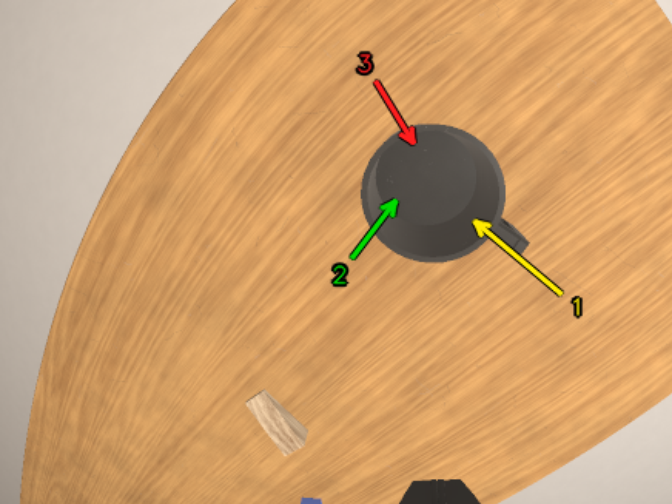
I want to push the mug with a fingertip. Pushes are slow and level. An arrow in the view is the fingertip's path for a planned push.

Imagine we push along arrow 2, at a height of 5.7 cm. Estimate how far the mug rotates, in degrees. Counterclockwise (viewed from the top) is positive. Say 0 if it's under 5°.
-18
